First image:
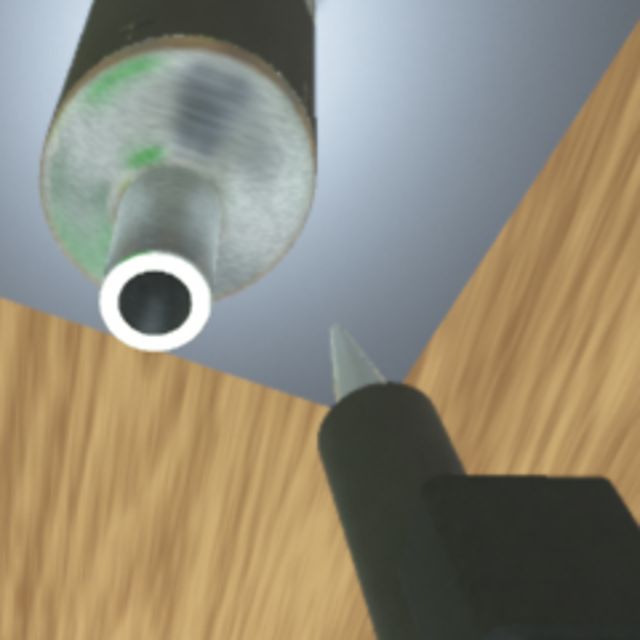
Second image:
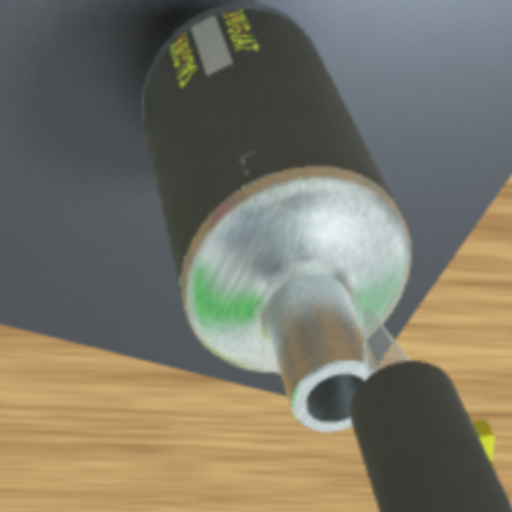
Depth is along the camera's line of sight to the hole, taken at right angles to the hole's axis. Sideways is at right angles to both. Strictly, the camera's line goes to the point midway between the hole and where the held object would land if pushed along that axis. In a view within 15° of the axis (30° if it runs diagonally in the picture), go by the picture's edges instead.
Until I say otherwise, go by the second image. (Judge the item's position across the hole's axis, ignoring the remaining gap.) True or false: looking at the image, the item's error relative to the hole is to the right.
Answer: True
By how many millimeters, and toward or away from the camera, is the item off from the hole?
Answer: 21 mm toward the camera.
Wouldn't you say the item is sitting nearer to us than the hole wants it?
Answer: Yes
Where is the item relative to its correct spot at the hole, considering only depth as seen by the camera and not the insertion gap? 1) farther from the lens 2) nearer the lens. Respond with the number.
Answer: 2
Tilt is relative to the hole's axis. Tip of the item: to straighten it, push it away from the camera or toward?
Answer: Toward
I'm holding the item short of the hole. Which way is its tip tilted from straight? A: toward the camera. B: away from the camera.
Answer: B
